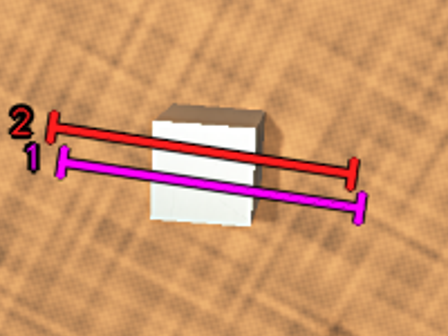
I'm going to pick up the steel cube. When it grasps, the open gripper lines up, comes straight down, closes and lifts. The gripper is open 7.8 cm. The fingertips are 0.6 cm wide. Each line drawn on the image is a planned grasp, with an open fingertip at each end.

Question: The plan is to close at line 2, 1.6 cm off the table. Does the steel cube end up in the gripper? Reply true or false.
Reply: true
